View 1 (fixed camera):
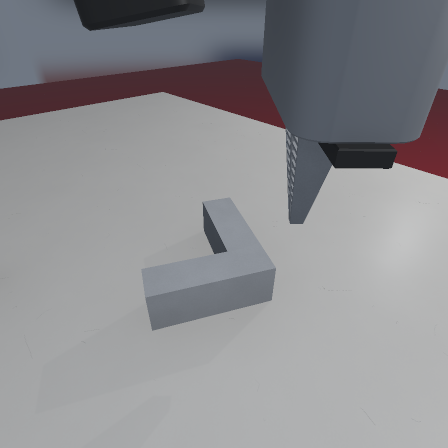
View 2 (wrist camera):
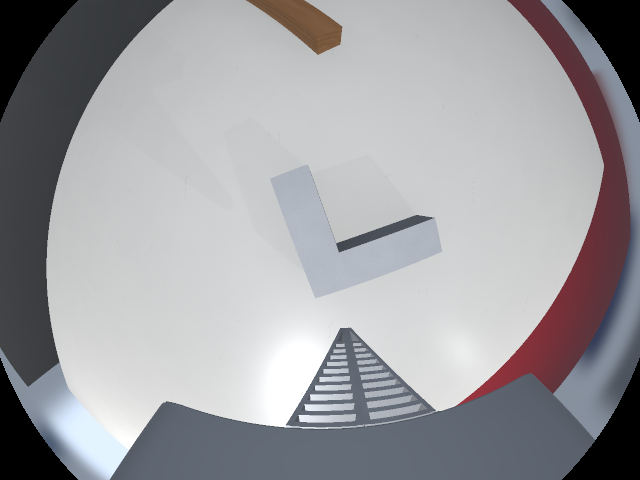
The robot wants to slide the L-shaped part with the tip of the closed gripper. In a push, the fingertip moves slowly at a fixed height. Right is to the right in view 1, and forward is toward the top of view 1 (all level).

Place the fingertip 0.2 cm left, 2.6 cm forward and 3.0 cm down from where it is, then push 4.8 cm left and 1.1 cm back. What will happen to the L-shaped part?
It slides, and turns counterclockwise by about 15° (seen from above).
